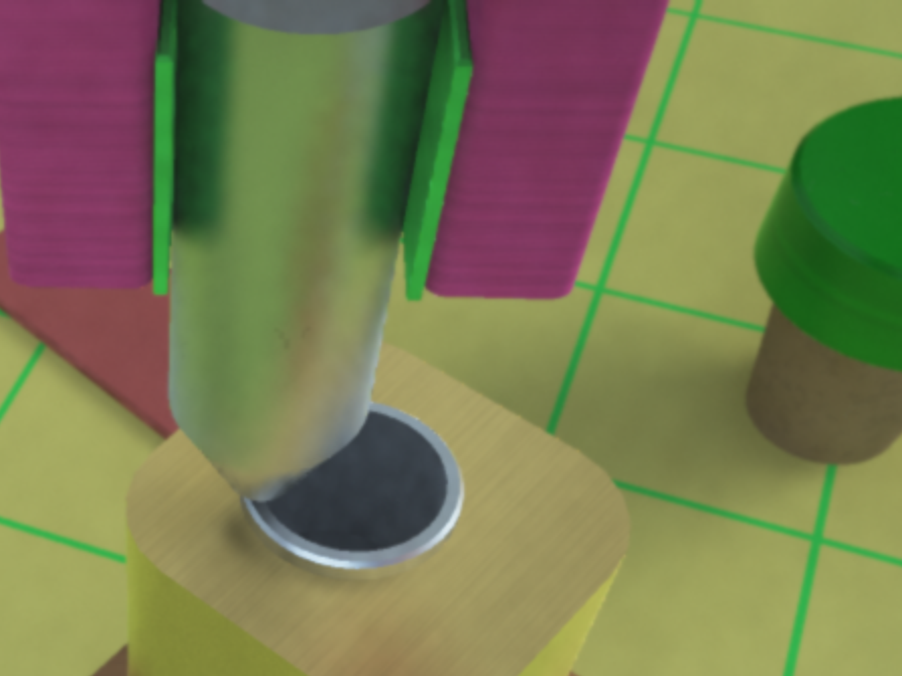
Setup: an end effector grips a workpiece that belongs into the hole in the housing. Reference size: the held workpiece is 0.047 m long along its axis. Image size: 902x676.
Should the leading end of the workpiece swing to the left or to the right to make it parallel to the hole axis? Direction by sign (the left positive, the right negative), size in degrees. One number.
0
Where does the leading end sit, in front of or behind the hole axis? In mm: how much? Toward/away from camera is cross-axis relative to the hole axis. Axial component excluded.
2.5 mm in front
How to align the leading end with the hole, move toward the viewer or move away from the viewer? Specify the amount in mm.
2.5 mm away
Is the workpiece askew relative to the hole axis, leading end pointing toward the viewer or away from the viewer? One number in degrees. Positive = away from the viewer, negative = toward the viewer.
-1
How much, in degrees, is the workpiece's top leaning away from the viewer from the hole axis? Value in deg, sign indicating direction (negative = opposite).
1
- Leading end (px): (260, 476)
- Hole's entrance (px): (352, 477)
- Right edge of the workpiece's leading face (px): (292, 480)
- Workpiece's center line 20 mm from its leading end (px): (278, 300)
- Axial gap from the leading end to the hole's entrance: 1.5 mm
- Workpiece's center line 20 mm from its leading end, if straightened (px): (278, 303)
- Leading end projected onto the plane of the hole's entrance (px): (259, 487)
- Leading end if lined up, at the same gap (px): (354, 466)
